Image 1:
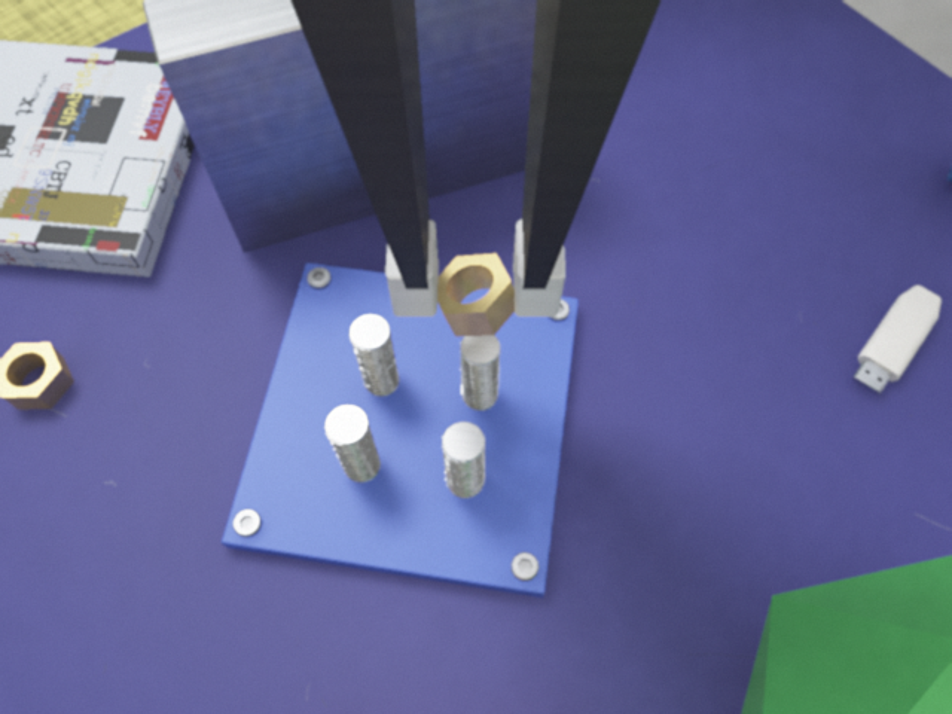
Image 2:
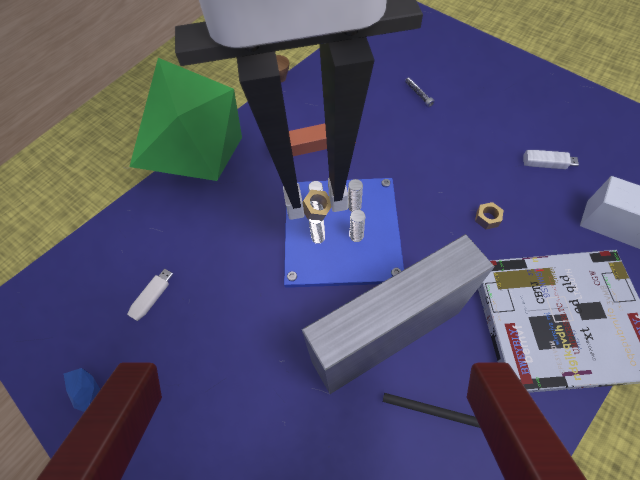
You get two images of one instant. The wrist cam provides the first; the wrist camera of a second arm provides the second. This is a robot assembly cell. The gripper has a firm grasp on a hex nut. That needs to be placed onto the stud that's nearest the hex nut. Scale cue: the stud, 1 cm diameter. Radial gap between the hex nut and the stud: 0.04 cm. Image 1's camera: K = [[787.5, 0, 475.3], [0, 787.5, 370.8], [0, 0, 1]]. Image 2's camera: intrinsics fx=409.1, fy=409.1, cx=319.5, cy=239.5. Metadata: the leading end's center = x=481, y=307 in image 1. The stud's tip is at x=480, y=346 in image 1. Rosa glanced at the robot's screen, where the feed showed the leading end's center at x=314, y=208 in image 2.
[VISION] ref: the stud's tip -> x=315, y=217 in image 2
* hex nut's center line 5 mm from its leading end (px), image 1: x=474, y=293
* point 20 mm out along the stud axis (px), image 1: x=480, y=302
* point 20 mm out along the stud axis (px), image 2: x=313, y=199
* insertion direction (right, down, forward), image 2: [0.05, 0.48, 0.88]
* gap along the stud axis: 13.9 mm
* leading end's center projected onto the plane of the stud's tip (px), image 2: x=316, y=220
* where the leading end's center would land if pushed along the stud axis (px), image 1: x=480, y=338
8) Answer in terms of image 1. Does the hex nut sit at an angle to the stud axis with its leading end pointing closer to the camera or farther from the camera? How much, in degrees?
closer, 8°
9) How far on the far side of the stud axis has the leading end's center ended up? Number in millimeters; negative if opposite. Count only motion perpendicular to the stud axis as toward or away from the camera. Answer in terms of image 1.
+2.3
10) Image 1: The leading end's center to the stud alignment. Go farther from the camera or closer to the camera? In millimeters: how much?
closer, 2.3 mm
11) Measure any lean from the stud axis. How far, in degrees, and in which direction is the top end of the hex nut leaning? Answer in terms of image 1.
17° to the left
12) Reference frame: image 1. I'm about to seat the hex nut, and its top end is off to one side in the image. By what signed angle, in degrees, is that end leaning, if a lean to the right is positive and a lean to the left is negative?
-17°
